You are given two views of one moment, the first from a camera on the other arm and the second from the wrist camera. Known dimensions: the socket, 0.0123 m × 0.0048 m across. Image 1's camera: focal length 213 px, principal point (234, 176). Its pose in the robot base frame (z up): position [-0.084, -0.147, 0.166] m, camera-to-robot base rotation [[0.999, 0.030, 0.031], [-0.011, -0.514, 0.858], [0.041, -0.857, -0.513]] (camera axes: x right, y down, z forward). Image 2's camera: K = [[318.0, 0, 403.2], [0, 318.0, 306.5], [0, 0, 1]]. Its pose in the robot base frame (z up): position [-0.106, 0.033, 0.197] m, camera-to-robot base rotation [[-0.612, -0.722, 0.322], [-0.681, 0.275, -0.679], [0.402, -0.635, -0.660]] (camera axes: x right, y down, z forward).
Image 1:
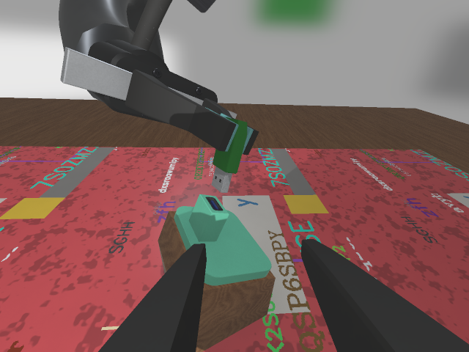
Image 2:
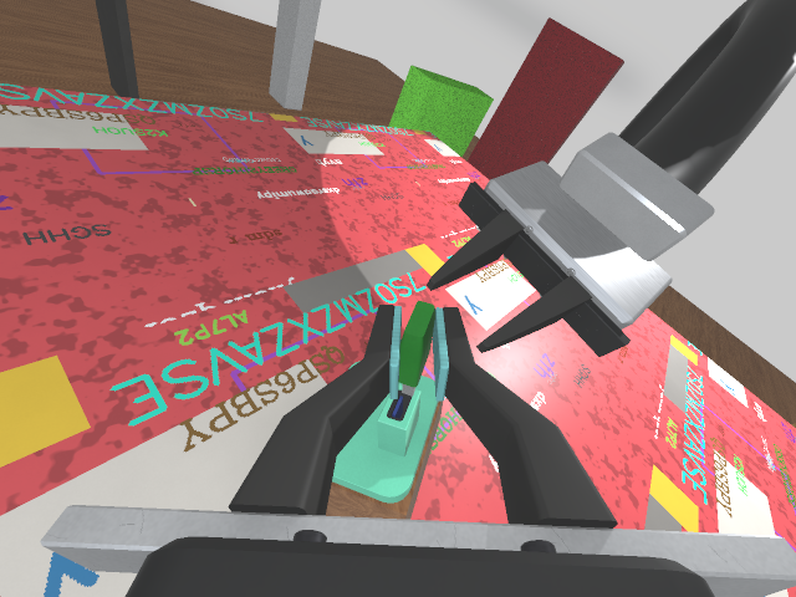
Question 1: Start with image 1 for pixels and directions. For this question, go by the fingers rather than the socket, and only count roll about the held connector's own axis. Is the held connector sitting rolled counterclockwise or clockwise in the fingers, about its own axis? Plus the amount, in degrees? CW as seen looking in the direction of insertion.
17.3° clockwise
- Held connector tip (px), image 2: (412, 381)
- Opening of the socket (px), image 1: (214, 203)
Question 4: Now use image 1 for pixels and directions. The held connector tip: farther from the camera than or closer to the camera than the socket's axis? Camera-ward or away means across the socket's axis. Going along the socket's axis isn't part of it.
Closer
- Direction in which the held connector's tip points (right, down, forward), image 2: [-0.04, 0.66, 0.75]
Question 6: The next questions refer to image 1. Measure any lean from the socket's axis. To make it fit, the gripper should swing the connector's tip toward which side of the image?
Left
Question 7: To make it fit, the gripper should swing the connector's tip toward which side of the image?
Left
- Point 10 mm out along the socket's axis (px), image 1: (220, 189)
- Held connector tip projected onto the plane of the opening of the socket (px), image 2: (410, 400)
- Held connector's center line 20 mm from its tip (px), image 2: (415, 353)
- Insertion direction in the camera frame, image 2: [-0.02, 0.79, 0.61]
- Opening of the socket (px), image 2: (400, 404)
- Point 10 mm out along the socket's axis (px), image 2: (400, 389)
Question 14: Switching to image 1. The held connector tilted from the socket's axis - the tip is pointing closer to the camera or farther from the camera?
Closer
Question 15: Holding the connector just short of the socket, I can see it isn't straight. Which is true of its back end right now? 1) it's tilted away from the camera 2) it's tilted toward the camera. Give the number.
1
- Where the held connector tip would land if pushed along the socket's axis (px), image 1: (211, 206)
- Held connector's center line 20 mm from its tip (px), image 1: (227, 154)
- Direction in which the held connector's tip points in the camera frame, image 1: [-0.25, 0.94, 0.22]
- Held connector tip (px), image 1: (219, 188)
